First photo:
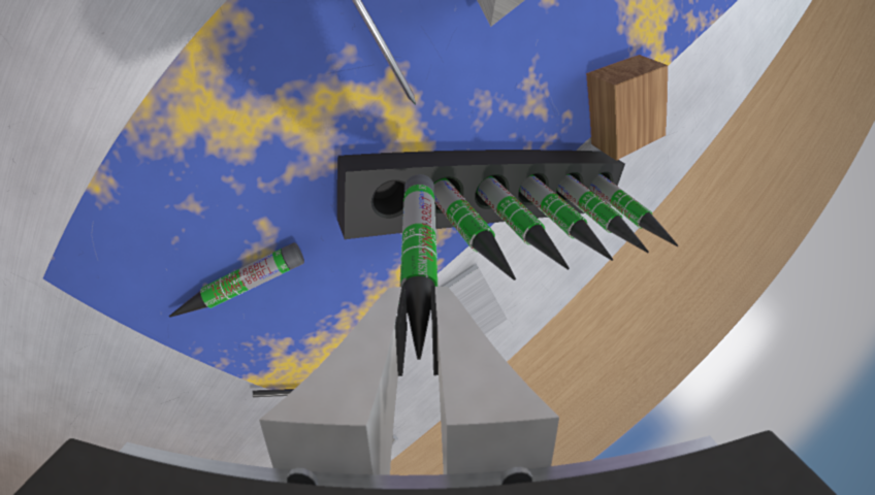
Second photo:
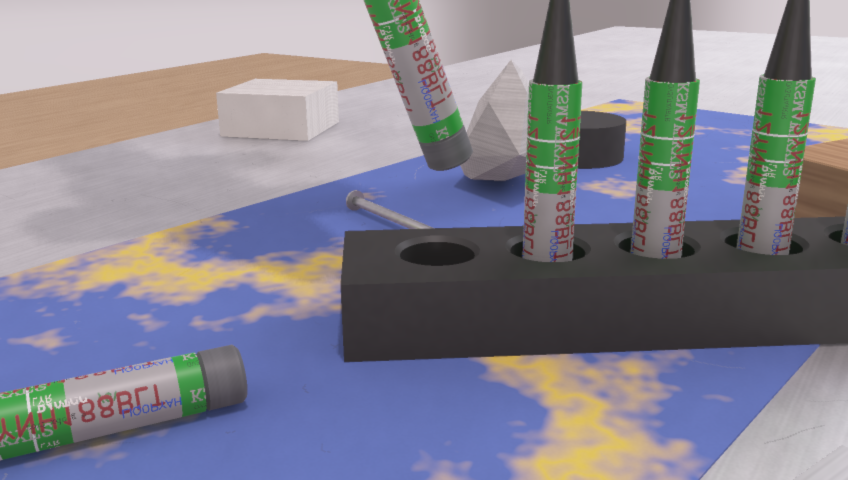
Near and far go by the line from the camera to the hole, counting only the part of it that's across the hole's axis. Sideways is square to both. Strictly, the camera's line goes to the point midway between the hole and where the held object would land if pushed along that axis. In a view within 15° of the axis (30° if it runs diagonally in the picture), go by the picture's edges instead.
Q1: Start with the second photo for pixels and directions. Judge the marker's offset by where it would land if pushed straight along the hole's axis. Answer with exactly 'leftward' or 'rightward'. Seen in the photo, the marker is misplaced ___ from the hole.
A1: rightward

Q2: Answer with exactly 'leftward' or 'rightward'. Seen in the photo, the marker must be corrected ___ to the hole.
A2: leftward

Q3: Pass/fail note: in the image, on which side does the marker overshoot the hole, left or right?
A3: Right

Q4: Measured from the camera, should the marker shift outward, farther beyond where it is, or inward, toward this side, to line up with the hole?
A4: Inward

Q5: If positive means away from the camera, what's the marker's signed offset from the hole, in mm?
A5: +20.6 mm

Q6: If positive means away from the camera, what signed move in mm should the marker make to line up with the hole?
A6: -20.6 mm

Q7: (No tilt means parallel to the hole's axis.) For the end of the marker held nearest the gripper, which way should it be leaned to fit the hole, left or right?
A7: right

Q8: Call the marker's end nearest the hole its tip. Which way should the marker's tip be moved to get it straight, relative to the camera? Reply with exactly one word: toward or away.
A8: toward

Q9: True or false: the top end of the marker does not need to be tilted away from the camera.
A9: False

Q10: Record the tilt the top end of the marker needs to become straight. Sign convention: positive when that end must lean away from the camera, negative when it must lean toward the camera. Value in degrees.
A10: 9°
